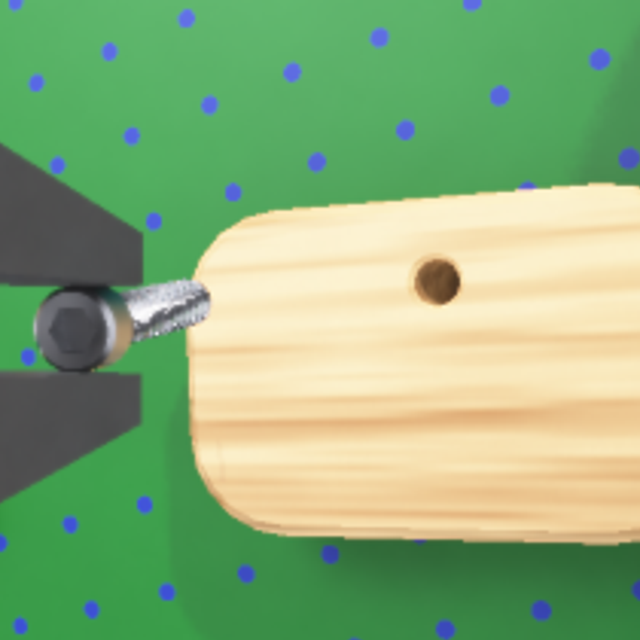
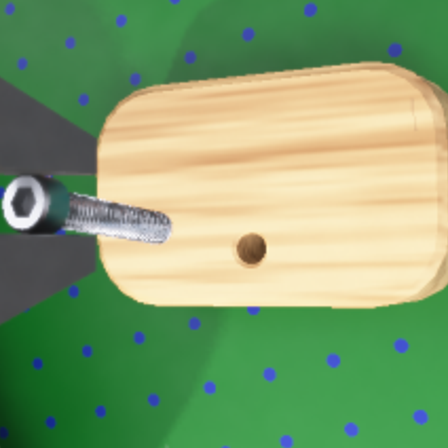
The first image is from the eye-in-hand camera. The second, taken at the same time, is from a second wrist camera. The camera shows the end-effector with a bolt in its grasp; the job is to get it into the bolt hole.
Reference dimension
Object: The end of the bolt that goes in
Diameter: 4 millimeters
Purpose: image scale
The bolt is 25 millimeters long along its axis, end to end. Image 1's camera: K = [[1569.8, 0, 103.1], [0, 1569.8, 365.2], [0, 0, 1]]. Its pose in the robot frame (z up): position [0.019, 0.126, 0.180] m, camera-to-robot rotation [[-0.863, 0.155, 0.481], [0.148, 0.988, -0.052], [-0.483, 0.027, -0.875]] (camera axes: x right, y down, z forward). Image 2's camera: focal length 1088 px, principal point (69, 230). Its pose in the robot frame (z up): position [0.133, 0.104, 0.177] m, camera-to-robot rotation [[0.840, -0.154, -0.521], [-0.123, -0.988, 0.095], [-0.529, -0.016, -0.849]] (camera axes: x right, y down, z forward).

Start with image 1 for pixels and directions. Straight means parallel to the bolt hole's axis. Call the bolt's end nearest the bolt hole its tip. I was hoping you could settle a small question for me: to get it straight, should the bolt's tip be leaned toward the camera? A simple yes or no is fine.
Yes
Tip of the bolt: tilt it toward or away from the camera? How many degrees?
Toward, 6.7°
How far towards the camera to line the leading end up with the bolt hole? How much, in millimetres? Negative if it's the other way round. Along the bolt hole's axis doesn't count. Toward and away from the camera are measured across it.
7.1
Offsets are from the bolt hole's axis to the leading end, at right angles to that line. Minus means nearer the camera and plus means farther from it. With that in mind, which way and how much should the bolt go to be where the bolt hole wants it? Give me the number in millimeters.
-7.1 mm
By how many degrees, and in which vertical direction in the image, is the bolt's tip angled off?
4.7° up
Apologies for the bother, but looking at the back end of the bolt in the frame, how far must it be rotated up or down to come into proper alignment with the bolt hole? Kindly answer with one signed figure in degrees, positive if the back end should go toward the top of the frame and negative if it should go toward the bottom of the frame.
+4.7°
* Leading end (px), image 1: (190, 302)
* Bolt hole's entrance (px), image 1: (435, 282)
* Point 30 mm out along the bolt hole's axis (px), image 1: (336, 275)
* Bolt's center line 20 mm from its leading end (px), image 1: (99, 324)
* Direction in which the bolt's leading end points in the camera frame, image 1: [0.38, -0.12, 0.92]
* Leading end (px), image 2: (159, 228)
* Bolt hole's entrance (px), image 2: (250, 248)
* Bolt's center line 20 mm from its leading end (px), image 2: (53, 208)
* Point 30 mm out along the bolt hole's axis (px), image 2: (163, 248)
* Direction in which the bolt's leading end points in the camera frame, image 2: [0.62, 0.11, 0.78]
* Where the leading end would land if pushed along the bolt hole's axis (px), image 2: (294, 233)
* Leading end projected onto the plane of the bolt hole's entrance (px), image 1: (370, 305)
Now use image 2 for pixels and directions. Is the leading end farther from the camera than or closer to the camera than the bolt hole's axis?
Closer
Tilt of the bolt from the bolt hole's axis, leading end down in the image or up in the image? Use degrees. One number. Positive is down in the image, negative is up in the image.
5.1
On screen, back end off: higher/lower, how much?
Higher, 5.1°
